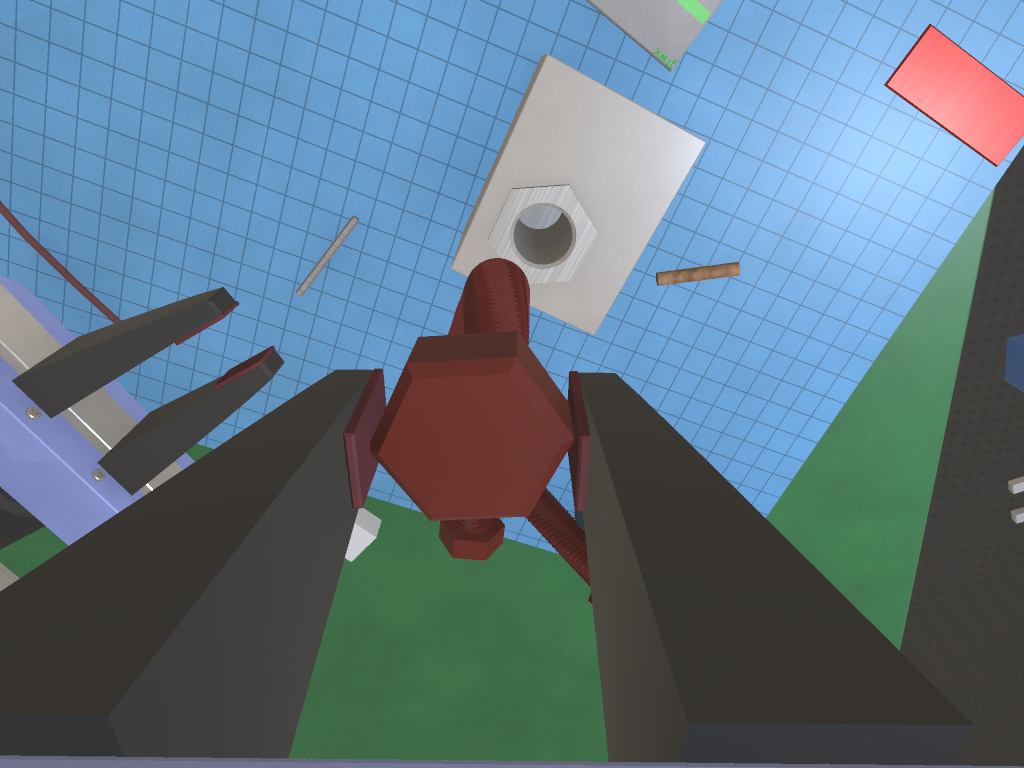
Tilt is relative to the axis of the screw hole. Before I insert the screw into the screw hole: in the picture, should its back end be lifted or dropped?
Dropped

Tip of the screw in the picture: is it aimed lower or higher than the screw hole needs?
lower

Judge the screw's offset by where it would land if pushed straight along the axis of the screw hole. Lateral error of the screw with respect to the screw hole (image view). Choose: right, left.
Left

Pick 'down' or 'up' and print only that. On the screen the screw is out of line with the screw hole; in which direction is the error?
down

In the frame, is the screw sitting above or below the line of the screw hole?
Below
